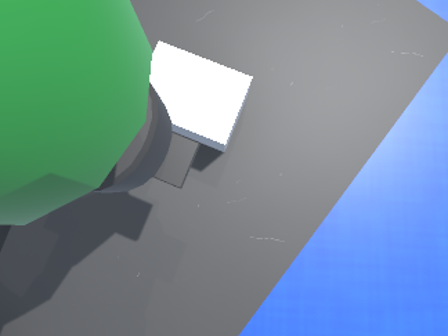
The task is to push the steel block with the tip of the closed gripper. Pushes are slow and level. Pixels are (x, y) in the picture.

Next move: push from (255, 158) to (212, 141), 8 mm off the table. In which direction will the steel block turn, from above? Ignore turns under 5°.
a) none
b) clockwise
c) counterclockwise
b
